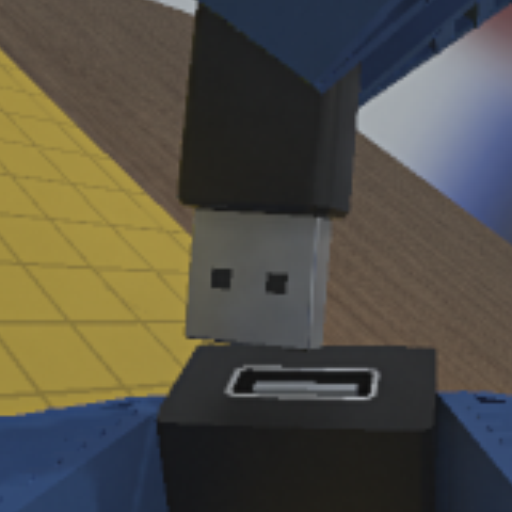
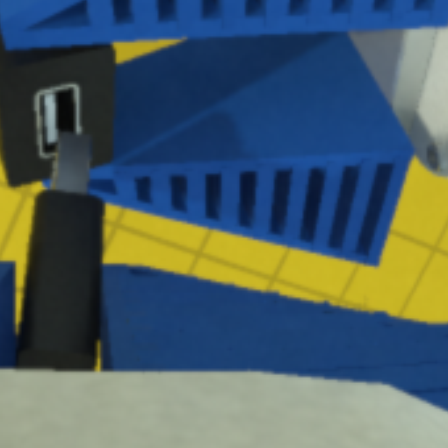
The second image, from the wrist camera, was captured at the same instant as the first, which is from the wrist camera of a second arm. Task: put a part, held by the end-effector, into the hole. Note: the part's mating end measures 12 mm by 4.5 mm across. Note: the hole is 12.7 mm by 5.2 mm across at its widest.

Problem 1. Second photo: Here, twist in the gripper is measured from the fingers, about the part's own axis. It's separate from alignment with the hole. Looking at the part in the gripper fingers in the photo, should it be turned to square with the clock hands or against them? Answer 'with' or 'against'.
against
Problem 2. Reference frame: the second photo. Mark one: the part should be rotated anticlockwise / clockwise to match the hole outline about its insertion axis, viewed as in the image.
anticlockwise
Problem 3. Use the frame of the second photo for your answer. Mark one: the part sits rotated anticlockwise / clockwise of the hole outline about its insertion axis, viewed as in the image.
clockwise
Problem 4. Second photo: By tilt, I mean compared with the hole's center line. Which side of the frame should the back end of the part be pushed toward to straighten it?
Right
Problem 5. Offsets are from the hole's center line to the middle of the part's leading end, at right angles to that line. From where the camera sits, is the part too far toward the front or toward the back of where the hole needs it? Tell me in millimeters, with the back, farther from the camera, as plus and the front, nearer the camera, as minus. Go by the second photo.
+4.3 mm
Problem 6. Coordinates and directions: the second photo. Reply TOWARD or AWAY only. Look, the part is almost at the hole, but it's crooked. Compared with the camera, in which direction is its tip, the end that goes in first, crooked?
AWAY
